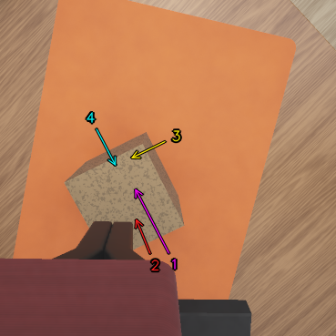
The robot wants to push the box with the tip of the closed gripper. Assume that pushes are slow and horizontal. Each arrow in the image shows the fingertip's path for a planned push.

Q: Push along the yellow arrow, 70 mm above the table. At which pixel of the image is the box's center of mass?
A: (129, 189)

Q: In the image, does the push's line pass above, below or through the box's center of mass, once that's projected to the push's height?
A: Above it

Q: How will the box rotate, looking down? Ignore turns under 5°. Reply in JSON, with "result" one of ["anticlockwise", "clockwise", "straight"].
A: {"result": "anticlockwise"}
